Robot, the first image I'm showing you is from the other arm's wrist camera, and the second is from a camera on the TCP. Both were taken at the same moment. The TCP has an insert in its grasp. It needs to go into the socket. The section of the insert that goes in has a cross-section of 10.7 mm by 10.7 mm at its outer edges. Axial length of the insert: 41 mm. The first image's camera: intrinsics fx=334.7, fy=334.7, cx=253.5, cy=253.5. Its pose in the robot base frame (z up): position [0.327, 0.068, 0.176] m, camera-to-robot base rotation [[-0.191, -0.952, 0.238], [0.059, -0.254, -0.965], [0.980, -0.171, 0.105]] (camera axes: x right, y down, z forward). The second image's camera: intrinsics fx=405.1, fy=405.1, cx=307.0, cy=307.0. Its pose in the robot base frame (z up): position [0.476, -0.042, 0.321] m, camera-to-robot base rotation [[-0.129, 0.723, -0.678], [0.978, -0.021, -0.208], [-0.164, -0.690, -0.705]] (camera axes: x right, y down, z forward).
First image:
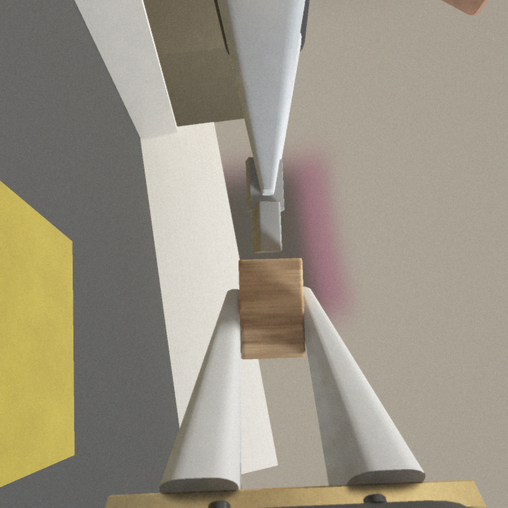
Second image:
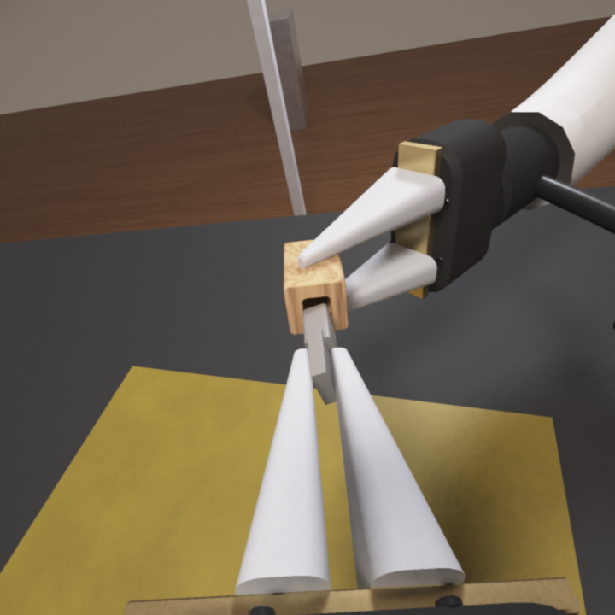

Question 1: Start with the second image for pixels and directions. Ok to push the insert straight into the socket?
No. Turn the insert 15 deg clockwise, as seen from its tail end. Then guide it straight in.
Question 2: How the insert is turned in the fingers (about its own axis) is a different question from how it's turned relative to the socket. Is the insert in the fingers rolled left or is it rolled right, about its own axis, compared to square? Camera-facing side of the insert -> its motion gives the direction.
left
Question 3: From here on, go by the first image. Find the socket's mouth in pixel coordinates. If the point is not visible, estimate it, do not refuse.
(268, 260)
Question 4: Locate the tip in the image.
(267, 251)
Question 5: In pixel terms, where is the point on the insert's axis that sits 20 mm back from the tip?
(265, 206)
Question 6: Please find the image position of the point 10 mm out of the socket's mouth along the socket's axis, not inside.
(267, 237)
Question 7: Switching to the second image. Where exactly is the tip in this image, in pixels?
(317, 315)
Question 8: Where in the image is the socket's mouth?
(317, 309)
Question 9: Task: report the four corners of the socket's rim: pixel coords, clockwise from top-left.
(301, 299), (330, 296), (331, 318), (304, 321)
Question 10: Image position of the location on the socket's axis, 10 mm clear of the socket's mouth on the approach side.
(318, 324)
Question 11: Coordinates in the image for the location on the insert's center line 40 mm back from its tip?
(325, 386)
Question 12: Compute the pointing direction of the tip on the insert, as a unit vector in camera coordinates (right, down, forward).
[-0.04, -0.60, 0.80]
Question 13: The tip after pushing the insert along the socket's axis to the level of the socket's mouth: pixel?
(317, 310)
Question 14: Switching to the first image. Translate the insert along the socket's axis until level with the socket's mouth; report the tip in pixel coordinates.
(267, 260)
